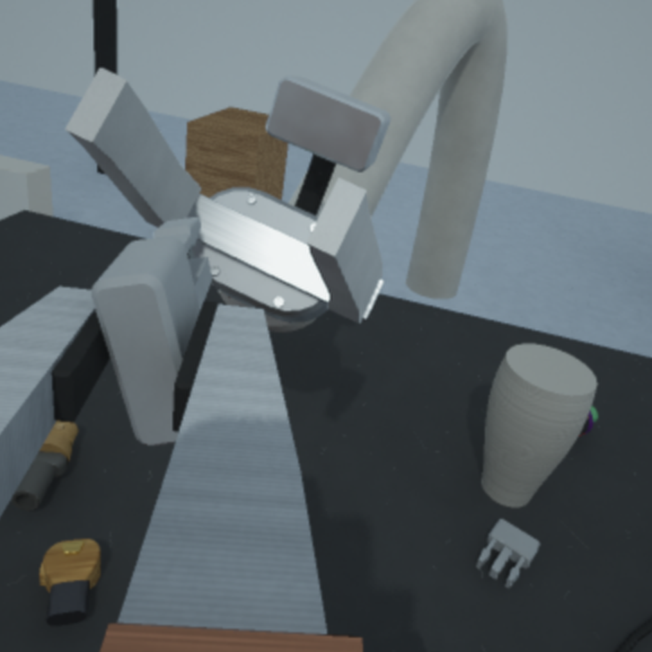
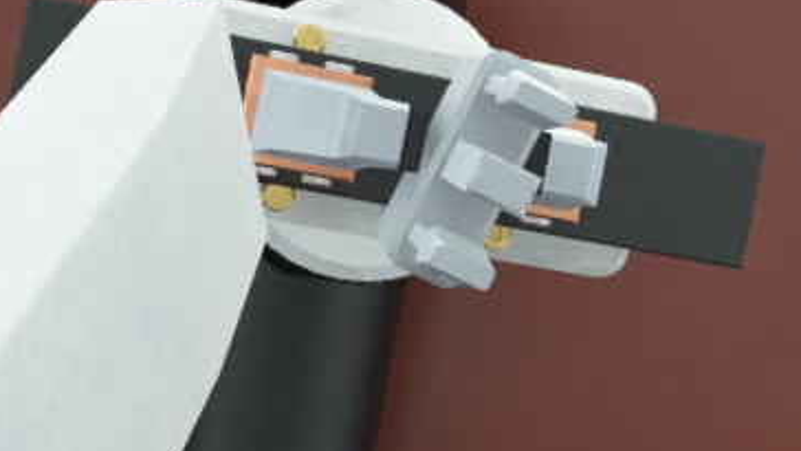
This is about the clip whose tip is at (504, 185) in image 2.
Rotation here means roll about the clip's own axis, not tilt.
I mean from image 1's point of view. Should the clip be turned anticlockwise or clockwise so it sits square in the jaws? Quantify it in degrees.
clockwise, 16 degrees

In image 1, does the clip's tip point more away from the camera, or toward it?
away

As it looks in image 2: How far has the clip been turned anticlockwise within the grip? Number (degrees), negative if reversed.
-16

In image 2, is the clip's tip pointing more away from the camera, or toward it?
toward
